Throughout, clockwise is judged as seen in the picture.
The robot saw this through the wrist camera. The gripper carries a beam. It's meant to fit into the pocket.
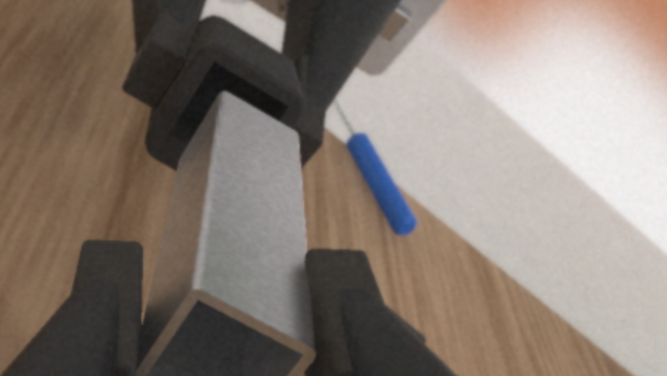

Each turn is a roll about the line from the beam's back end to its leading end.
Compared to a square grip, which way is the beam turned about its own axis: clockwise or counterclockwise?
clockwise
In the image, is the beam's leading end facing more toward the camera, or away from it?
away
